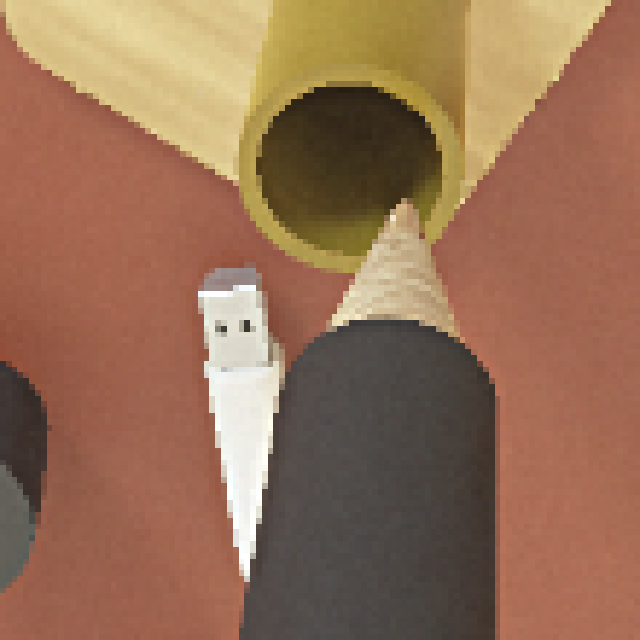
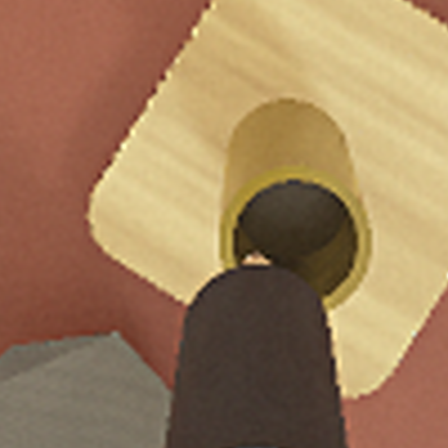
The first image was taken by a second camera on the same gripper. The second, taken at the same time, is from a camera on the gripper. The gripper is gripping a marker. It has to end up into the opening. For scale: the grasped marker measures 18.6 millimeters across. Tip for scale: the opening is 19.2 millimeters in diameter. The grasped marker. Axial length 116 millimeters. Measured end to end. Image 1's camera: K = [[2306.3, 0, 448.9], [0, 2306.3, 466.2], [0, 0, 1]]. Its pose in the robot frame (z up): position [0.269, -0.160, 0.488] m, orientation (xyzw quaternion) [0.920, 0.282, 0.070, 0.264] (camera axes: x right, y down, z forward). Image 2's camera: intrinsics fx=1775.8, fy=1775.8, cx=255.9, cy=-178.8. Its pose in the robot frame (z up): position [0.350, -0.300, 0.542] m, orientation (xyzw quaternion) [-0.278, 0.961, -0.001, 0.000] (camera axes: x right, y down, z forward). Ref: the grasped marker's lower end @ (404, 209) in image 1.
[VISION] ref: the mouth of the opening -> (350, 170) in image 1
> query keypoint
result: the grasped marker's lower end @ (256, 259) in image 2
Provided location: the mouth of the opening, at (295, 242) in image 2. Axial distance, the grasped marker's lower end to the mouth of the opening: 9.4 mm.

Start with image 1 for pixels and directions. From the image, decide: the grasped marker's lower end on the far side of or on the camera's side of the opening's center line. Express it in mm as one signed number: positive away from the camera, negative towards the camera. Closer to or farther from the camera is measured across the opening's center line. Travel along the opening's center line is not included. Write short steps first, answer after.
Image 1: leading end at (404, 209), opening at (350, 170)
Image 2: leading end at (256, 259), opening at (295, 242)
Let g be the gap along the axis, d the offset away from image 1's camera, and s the offset to the right in image 1
s ≈ 5.9 mm
In image 1 it looks 3.0 mm out along the axis: 0.42 g + 0.91 d - 0.03 s = 3.0
In image 2 it looks 1.9 mm out along the axis: 0.23 g - 0.96 d - 0.18 s = 1.9
Solving: g = 9.4 mm, d = -0.8 mm
Answer: -0.8
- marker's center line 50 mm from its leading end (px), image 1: (382, 478)
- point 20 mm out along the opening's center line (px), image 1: (338, 258)
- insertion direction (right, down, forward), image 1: [0.02, -0.53, 0.85]
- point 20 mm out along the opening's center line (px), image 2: (298, 276)
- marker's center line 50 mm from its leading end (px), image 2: (256, 363)
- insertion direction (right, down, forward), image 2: [0.00, 0.00, 1.00]
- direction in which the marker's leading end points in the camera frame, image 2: [0.00, 0.00, 1.00]
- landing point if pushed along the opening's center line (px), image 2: (256, 244)
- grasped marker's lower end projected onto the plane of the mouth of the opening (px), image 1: (408, 170)
